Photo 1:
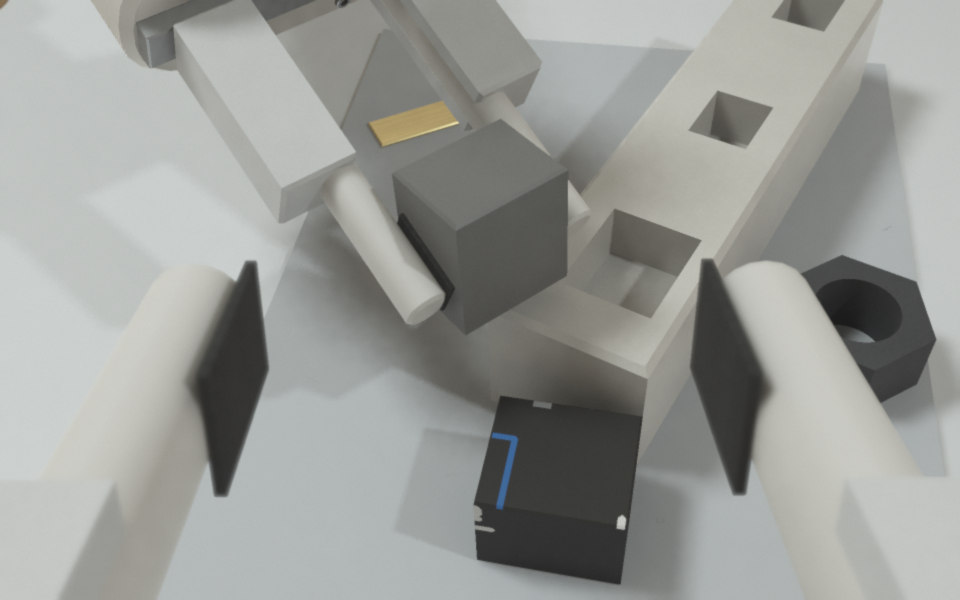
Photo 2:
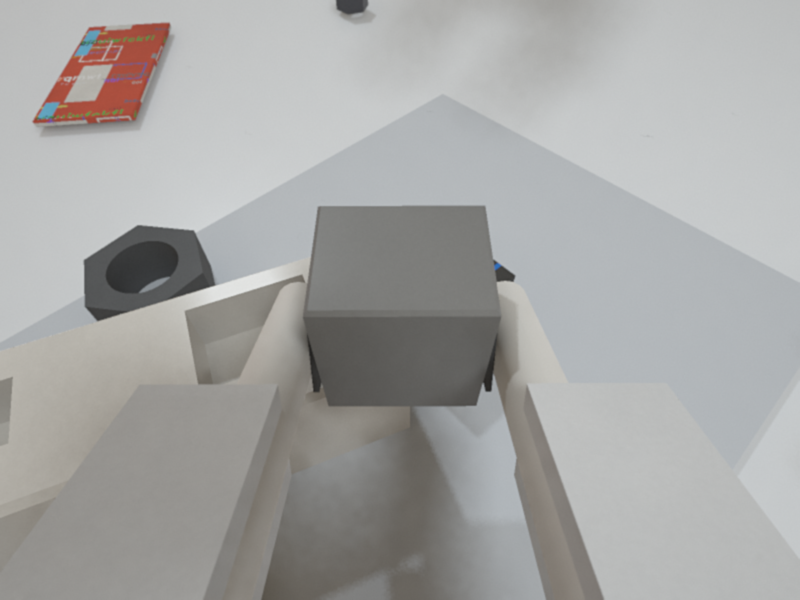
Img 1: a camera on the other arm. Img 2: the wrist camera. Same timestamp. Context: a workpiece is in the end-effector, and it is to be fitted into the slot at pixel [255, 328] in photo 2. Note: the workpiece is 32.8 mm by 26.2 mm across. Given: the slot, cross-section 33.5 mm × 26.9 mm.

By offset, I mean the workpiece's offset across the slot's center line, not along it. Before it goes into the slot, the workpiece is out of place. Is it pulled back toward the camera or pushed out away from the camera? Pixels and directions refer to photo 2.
Pulled back
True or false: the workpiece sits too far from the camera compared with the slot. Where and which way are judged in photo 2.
False
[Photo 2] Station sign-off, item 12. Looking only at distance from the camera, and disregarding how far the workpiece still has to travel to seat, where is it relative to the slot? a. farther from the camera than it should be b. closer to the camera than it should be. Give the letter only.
b
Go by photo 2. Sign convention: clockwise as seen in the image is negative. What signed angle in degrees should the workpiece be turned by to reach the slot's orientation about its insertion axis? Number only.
22
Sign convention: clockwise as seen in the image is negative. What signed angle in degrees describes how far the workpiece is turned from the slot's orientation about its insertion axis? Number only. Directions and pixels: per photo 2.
-22
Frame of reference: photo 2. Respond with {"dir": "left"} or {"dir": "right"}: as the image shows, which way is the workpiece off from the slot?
{"dir": "right"}
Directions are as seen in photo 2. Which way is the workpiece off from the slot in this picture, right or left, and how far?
Right, 33.8 mm
